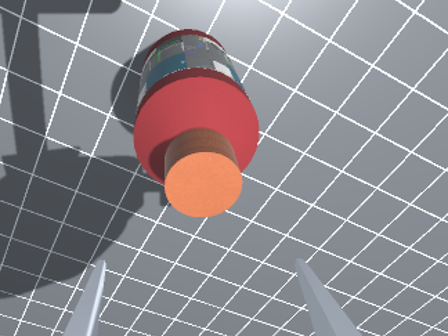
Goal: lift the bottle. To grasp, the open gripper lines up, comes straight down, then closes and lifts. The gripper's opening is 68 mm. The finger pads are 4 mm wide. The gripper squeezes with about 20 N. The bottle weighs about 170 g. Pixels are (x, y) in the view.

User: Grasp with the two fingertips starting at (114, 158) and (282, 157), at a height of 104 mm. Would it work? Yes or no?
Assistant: Yes
